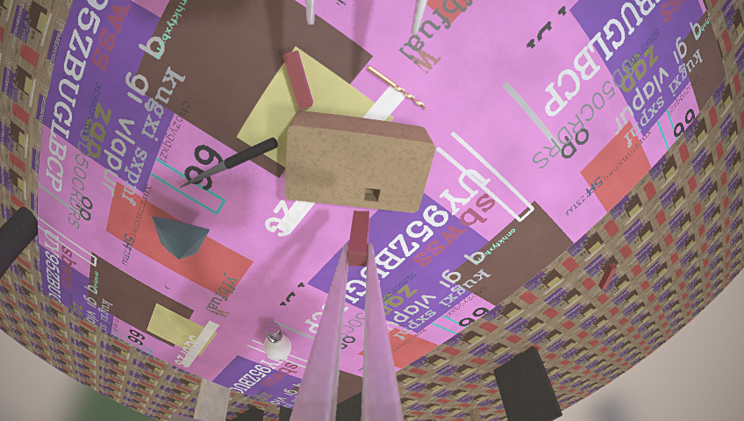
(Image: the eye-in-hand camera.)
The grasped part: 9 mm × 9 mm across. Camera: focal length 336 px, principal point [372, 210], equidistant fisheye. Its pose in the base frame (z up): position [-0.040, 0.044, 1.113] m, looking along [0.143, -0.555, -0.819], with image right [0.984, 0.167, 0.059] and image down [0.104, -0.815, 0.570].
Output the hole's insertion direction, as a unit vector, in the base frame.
[0.00, 0.00, -1.00]

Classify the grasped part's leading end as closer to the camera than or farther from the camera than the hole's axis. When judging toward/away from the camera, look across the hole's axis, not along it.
Closer

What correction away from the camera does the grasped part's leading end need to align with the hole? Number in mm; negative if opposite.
7.9

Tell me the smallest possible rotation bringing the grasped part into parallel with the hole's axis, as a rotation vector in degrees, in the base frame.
[2, 6, 0]

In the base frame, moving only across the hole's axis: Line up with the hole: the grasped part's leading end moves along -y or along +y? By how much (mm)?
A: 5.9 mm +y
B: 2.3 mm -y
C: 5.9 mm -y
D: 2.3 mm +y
C

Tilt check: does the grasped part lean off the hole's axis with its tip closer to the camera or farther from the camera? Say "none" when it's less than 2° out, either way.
Farther

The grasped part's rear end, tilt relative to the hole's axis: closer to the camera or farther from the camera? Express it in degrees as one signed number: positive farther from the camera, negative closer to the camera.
-3

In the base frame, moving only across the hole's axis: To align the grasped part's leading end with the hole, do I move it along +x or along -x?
+x

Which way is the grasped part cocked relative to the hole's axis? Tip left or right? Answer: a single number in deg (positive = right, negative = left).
5

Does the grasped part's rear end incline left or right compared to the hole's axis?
Left

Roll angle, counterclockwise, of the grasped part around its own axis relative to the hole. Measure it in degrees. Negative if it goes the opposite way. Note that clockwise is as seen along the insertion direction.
9

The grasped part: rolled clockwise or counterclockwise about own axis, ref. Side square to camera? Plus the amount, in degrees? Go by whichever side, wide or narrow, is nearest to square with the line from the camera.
Counterclockwise, 5°

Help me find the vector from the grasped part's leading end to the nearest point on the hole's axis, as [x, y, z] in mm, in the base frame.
[9.3, -5.9, 0.0]

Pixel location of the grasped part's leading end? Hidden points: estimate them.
[361, 217]

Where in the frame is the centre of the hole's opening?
[372, 195]

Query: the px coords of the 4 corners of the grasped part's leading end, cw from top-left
[353, 210], [369, 210], [369, 223], [353, 223]

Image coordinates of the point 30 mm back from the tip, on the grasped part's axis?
[358, 249]

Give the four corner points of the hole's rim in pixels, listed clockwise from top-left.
[366, 188], [380, 190], [377, 202], [363, 200]

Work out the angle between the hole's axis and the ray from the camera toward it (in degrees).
32°

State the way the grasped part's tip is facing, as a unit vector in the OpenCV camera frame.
[0.03, -0.53, 0.85]

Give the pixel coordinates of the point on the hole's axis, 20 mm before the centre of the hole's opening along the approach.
[373, 212]

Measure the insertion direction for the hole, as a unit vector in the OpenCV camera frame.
[-0.06, -0.57, 0.82]

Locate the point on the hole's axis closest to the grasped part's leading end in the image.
[375, 226]

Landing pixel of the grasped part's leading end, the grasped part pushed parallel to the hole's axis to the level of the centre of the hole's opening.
[359, 186]

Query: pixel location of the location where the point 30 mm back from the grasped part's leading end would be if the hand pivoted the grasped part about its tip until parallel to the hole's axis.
[363, 251]
